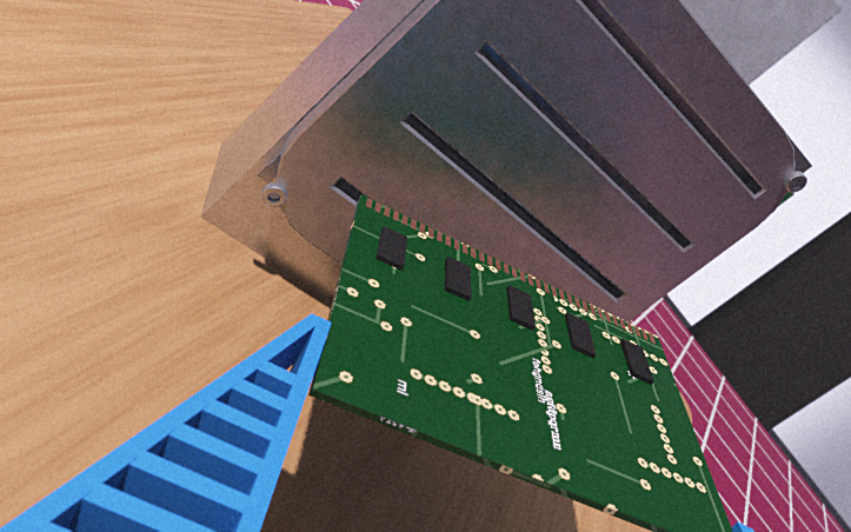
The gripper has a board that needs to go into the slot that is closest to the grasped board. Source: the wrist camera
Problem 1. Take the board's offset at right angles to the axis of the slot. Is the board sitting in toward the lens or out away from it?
out
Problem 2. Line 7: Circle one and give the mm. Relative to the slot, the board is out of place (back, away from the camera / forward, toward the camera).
Back, away from the camera, 2.1 mm
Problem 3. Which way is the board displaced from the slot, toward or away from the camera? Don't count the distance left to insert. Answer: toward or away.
away
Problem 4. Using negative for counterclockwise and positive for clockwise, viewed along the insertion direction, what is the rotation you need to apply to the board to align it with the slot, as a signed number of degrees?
+17°
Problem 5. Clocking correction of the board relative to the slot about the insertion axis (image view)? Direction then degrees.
CW 17 deg
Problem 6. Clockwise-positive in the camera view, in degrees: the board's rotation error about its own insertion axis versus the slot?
-17°
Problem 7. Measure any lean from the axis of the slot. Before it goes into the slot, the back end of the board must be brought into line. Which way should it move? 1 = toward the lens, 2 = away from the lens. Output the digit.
2
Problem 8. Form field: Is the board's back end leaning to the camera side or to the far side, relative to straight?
The back end leans 8° to the camera side.
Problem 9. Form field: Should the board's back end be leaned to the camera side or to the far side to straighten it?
The back end should be leaned 8° to the far side.
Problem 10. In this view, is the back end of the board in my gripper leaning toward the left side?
Yes
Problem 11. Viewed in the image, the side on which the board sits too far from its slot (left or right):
Left
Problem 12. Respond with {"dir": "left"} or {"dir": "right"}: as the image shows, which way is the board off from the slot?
{"dir": "left"}
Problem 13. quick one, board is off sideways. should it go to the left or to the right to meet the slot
to the right
